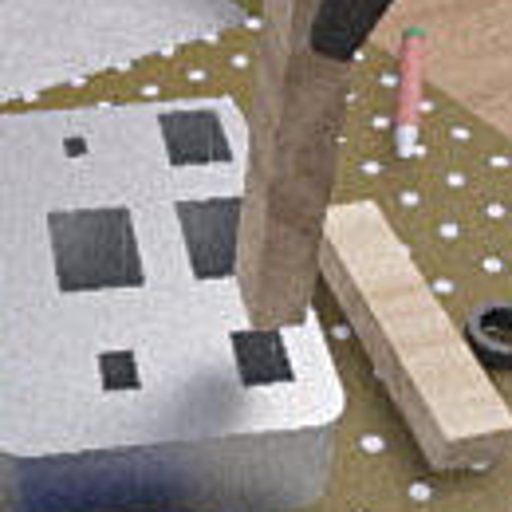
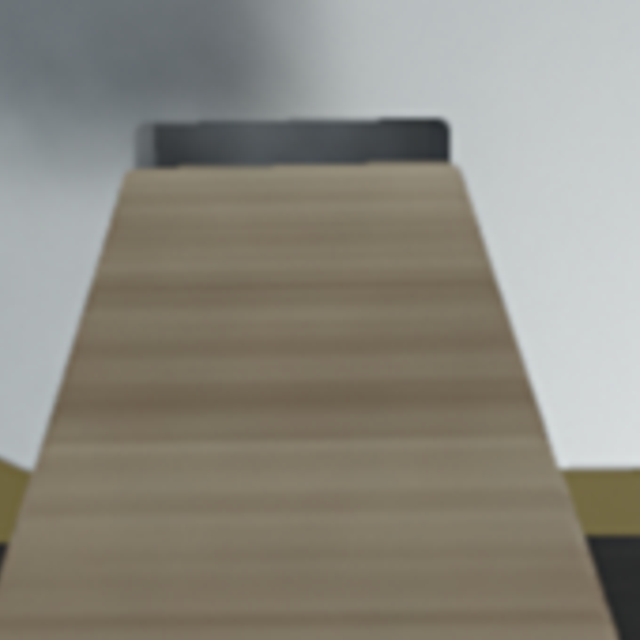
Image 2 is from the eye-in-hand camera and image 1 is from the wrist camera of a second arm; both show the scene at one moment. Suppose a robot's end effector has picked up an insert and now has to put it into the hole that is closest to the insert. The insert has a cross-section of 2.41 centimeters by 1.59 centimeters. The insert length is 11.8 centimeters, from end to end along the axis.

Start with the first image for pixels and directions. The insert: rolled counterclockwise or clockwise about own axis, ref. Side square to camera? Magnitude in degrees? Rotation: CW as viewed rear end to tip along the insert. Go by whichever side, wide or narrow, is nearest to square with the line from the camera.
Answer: Counterclockwise, 18°
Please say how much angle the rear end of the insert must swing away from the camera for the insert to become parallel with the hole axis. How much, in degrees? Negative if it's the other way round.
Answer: 0
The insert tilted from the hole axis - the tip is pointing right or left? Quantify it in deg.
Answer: 0°
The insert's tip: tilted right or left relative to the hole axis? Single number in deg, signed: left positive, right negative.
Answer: 0
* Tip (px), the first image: (269, 299)
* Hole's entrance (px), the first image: (261, 356)
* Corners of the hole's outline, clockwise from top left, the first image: (226, 330), (279, 325), (298, 382), (243, 388)
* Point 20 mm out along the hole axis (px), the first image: (269, 302)
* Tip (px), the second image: (292, 278)
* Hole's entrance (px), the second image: (292, 226)
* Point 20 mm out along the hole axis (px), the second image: (292, 277)
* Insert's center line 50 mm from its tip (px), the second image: (294, 460)
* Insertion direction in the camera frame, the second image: [0.04, -0.39, 0.92]
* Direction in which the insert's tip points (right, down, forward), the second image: [0.04, -0.39, 0.92]
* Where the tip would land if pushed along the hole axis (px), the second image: (292, 225)
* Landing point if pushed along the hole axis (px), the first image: (261, 356)
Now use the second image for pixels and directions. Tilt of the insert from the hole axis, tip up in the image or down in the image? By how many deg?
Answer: 0°
